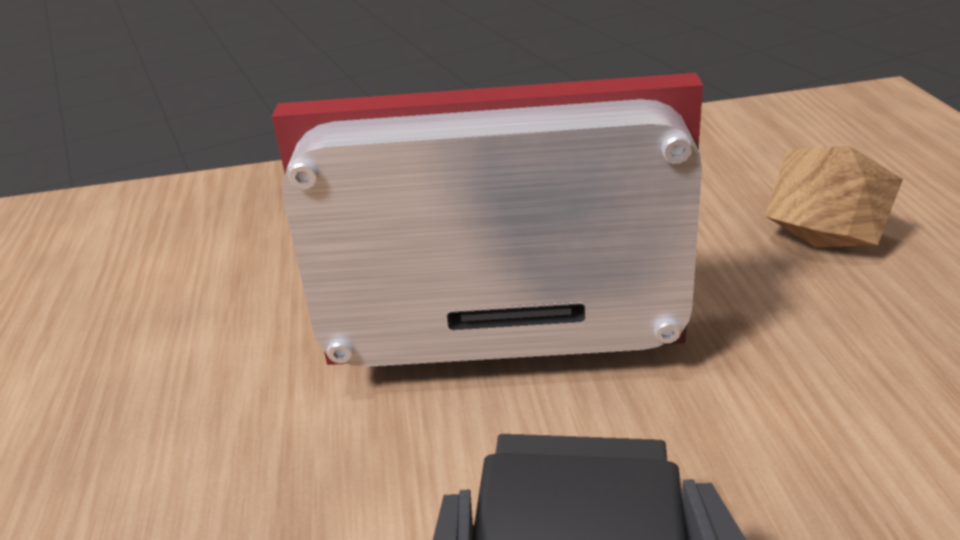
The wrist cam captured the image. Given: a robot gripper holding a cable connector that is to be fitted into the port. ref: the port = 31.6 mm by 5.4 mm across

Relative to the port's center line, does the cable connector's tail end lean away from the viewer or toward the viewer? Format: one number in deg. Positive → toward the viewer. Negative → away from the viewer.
0

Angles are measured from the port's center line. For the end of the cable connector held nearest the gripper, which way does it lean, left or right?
left

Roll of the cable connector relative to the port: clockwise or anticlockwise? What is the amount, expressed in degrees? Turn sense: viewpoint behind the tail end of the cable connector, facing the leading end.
1° clockwise
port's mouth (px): (516, 317)
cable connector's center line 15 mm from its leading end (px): (579, 507)
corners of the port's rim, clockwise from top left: (446, 311), (585, 303), (585, 322), (448, 330)
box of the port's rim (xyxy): [446, 303, 585, 330]
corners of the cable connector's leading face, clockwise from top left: (497, 432), (666, 438), (665, 458), (498, 451)
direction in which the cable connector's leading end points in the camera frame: [0.12, -0.56, 0.82]
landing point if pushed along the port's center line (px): (562, 315)
